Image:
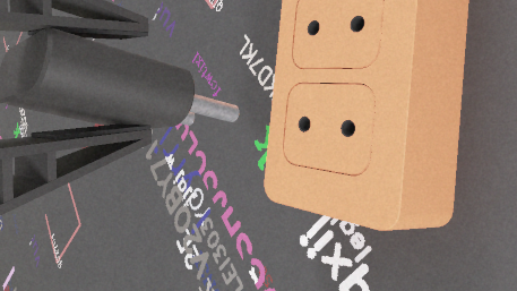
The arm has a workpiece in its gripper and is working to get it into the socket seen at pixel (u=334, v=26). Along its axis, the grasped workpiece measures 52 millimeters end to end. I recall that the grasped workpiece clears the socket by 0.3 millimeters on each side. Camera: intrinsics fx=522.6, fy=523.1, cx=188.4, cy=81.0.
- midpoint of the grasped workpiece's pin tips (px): [212, 116]
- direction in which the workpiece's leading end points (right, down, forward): [0.82, 0.24, 0.53]
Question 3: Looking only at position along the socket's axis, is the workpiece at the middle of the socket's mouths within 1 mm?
no
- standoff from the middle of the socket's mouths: 0.0609 m
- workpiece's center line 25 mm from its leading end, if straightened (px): [129, 106]
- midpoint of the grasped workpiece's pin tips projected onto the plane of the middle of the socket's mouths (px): [353, 132]
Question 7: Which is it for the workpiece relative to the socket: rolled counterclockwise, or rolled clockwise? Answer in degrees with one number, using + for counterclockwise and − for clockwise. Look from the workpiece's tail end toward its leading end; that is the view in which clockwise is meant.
6
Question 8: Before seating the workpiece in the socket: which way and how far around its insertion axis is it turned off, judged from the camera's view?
counterclockwise 6°
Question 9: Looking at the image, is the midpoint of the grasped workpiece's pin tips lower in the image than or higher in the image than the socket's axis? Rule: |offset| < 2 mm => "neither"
lower
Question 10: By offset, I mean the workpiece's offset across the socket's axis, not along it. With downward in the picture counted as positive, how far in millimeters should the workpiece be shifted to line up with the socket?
-34.4 mm
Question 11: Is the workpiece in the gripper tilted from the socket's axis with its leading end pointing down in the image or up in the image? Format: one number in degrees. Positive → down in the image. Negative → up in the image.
6
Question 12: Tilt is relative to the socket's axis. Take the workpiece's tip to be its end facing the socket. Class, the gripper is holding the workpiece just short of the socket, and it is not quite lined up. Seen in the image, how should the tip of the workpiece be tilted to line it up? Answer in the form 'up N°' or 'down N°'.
up 6°
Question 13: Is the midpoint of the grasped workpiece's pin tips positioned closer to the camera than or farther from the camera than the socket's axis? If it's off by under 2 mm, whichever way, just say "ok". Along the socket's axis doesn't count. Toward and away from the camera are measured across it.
closer
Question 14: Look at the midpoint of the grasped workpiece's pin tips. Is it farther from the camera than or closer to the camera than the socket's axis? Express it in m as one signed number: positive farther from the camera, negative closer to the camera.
-0.0180
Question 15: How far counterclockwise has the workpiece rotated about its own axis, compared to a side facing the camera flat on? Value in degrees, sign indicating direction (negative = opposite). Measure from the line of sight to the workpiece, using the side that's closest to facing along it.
12
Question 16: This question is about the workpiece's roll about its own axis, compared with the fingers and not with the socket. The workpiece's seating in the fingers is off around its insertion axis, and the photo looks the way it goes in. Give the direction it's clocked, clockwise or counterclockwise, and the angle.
counterclockwise, 6°
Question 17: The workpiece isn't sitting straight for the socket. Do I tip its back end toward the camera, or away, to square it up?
Toward
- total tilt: 7°
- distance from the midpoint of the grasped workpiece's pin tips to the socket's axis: 0.0388 m
